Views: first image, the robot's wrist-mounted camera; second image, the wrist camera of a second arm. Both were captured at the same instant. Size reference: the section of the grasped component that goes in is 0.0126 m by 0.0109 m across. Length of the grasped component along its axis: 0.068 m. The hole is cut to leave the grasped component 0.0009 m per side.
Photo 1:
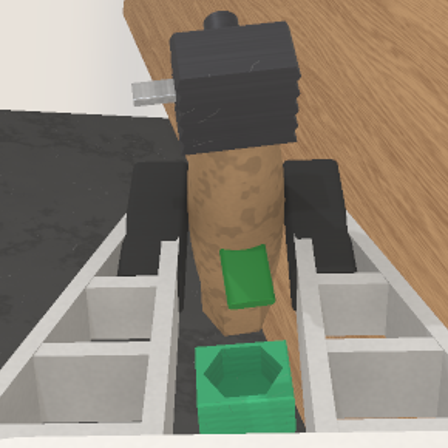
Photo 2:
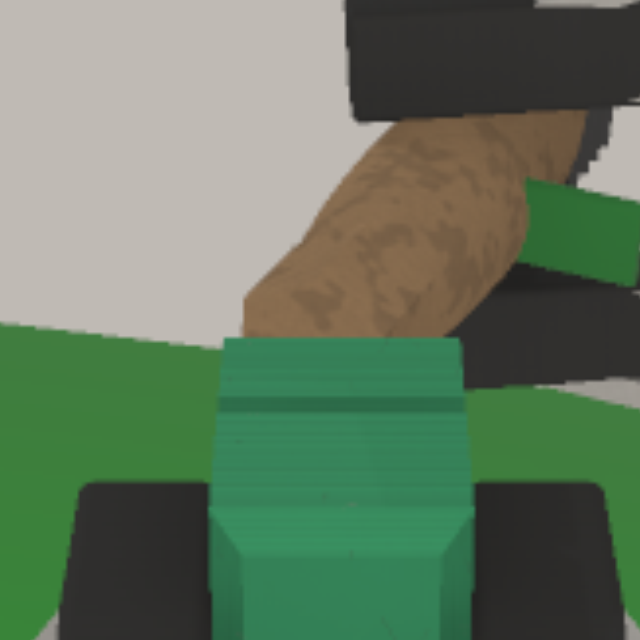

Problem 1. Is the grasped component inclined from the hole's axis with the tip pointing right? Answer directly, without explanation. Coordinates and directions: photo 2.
No
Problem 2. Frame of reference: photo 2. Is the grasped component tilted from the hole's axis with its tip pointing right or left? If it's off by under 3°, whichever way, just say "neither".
Left
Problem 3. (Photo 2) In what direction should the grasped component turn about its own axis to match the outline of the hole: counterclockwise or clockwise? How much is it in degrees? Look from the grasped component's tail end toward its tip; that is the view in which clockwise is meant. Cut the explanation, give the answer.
Clockwise, 4°
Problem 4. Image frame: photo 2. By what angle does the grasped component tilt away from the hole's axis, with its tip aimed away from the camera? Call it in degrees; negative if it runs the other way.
-1
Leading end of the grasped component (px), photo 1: (237,307)
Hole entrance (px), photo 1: (243,370)
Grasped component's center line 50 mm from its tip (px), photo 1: (235,134)
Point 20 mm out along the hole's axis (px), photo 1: (237,285)
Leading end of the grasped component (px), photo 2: (309,357)
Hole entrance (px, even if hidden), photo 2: (341,451)
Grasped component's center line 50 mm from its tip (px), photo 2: (519,116)
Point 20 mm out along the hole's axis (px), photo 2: (341,316)
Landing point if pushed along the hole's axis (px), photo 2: (307,448)
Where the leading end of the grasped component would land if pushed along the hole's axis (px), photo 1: (241,362)
